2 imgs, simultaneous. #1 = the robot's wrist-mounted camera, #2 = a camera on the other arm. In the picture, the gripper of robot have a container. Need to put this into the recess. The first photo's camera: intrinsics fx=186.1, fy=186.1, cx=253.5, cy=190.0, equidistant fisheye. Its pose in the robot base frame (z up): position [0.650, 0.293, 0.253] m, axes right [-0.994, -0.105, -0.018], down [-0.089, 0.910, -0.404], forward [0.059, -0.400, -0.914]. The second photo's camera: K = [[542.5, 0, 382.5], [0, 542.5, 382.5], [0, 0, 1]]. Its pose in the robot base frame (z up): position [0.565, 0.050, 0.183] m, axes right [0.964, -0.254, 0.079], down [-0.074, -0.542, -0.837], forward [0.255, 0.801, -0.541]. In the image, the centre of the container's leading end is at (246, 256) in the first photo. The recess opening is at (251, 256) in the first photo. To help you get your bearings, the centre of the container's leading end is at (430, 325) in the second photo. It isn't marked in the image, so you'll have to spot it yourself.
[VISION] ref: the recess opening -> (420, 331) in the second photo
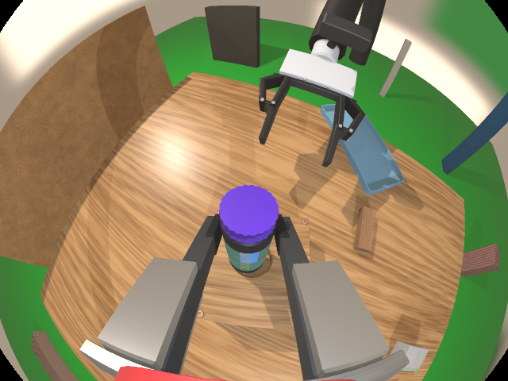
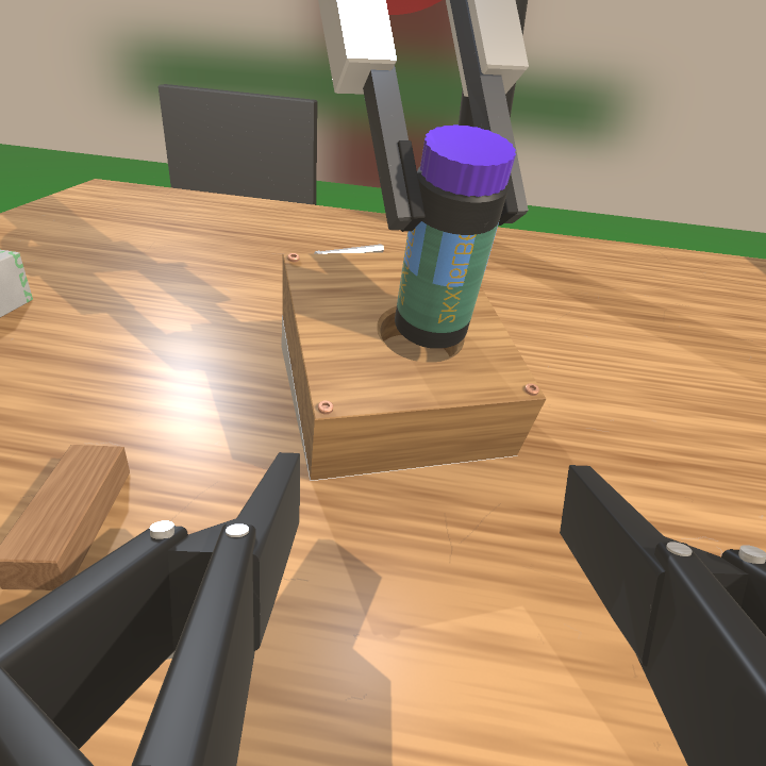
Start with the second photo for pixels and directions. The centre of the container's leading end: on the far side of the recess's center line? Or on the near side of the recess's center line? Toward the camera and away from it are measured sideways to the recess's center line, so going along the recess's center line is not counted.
Far side
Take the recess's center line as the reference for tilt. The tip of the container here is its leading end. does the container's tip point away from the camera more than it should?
yes
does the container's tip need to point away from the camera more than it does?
no
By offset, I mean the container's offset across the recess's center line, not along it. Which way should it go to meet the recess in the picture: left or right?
Left
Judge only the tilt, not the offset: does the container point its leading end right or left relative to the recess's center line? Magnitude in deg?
Right, 2°
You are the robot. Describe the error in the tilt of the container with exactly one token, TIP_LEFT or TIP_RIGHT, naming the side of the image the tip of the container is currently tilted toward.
TIP_RIGHT
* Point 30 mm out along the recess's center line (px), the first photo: (251, 247)
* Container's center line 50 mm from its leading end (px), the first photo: (247, 237)
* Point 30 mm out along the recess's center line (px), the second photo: (432, 283)
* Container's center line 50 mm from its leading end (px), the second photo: (449, 241)
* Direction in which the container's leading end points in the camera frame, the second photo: [-0.10, 0.68, 0.73]
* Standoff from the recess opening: 2.9 mm
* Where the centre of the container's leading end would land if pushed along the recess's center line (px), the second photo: (429, 330)
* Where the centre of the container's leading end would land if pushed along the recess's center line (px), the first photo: (247, 256)
